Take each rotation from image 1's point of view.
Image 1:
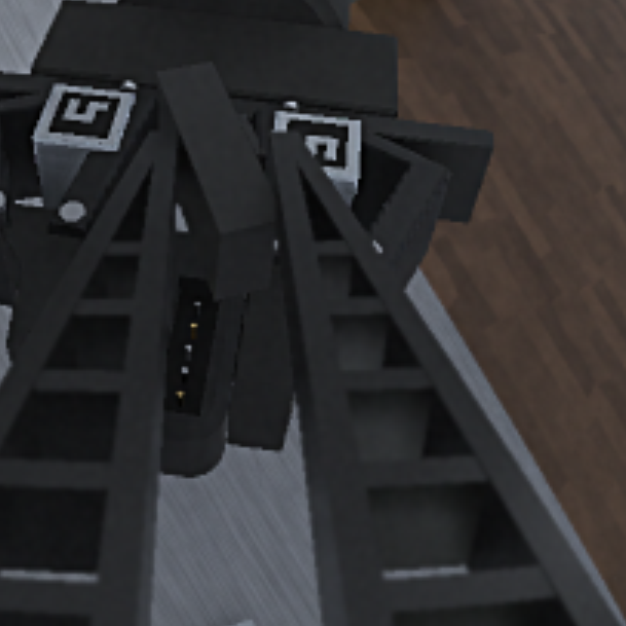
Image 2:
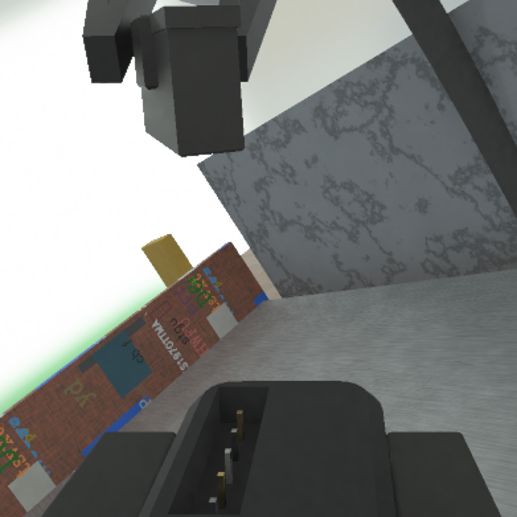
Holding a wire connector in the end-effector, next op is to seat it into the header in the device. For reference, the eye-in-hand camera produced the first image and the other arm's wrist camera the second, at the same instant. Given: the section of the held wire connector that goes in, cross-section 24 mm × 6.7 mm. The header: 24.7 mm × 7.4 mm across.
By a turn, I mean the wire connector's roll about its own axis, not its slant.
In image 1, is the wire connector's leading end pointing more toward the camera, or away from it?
Away
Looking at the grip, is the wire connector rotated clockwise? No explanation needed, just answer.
No
